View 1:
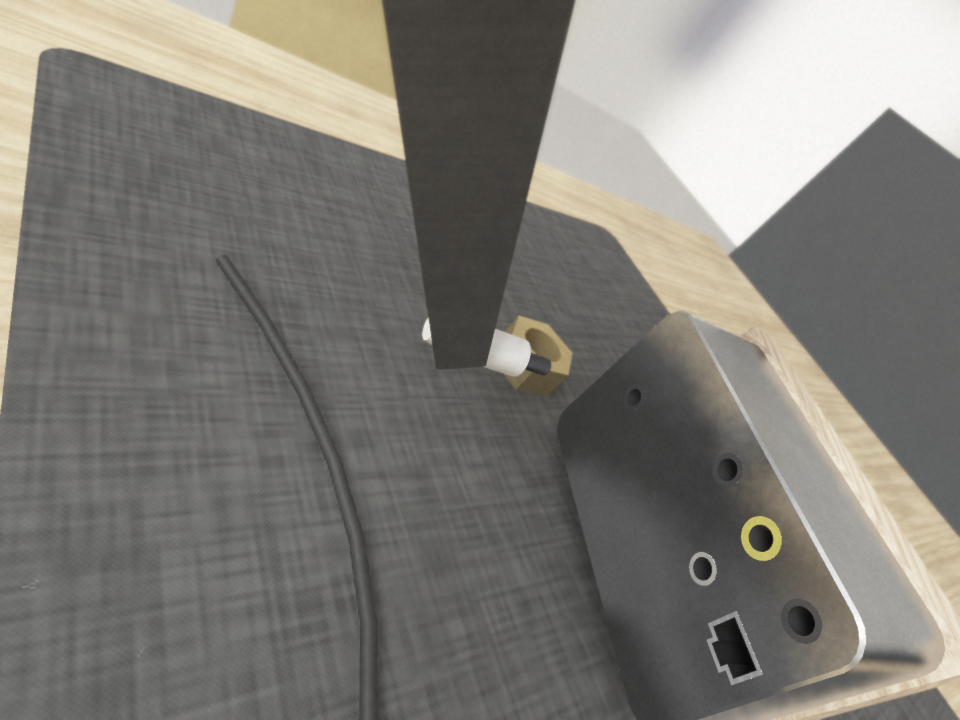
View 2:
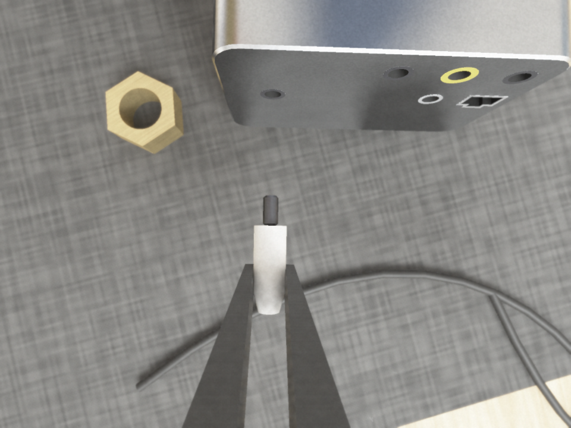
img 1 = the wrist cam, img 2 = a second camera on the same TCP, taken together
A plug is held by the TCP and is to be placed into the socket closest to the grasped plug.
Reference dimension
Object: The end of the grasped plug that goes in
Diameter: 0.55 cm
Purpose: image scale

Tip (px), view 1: (547,367)
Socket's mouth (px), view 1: (634,397)
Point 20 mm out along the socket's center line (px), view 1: (590,382)
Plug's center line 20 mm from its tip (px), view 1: (494,349)
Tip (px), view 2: (270,195)
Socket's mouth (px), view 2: (272,94)
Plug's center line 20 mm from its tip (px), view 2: (269,250)
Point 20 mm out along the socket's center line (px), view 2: (271,147)
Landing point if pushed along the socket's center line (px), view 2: (272,94)
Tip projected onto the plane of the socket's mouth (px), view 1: (634,397)

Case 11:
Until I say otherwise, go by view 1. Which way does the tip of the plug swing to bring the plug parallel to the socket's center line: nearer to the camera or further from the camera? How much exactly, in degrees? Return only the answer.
0.0°

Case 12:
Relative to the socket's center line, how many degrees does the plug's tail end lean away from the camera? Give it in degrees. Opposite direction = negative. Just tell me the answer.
0.0

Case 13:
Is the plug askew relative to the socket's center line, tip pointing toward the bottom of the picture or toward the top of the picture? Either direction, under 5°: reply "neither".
neither
